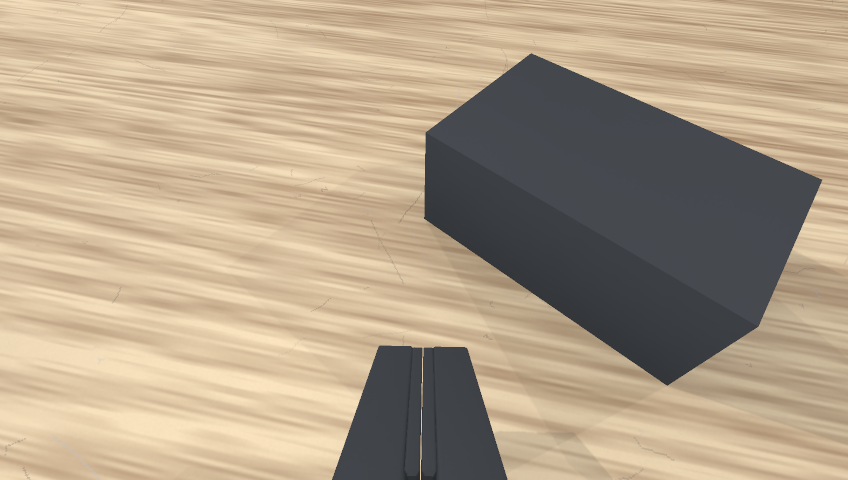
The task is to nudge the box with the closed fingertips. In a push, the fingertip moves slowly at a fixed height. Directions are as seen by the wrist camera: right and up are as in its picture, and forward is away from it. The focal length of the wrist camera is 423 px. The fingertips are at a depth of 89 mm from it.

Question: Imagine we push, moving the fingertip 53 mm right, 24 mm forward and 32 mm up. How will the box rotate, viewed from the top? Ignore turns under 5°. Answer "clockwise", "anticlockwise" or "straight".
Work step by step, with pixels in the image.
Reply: The push goes from (422, 393) to (622, 240).
In the image, it goes mostly right.
The center of mass is at (592, 202).
The push's line passes below the center of mass.
Pushing right, below the center of mass, turns it counterclockwise.
Answer: anticlockwise
